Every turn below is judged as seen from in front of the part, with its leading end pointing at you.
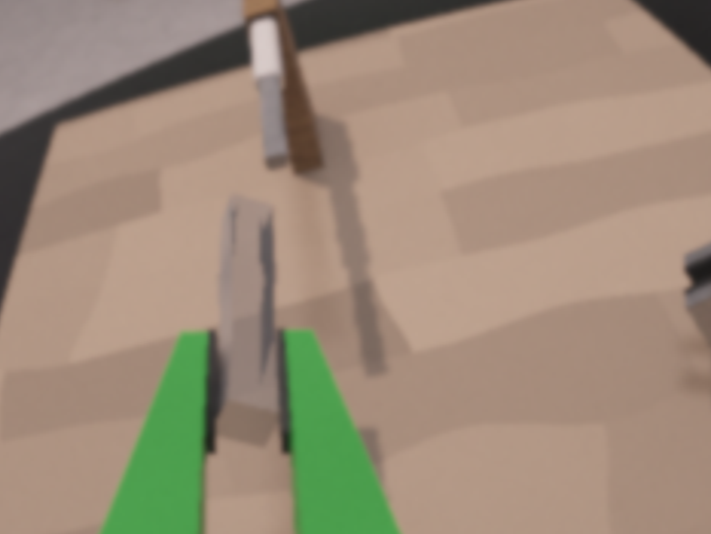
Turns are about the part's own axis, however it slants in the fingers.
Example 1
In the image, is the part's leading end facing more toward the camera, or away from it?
Away
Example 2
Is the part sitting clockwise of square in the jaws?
No
